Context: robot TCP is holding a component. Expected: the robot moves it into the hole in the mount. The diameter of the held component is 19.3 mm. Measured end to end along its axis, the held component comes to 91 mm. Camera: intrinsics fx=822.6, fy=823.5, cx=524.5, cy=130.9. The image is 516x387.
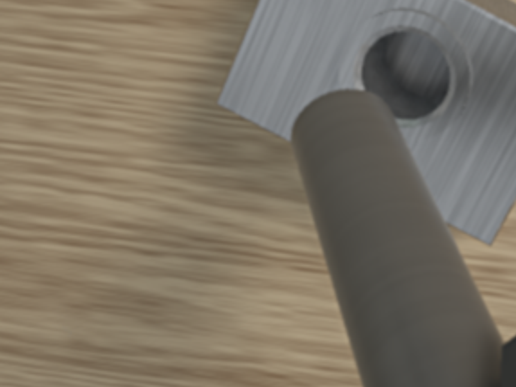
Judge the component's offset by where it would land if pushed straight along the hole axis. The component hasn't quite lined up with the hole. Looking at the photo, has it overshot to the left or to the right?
It has overshot to the left.
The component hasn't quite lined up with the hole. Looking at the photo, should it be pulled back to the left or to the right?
It should be pulled back to the right.
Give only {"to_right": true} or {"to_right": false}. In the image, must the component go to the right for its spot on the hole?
{"to_right": true}
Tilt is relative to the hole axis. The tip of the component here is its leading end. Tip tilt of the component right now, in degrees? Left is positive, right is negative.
+27°
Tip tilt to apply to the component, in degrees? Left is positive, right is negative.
-27°
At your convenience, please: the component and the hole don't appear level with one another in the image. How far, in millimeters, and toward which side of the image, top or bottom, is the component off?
Toward the bottom, 4.7 mm
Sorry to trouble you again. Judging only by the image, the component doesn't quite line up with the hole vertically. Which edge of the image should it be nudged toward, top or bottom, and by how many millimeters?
Top, 4.7 mm
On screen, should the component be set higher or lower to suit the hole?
higher
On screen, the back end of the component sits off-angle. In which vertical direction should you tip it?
Up
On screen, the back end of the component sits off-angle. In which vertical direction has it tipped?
Down
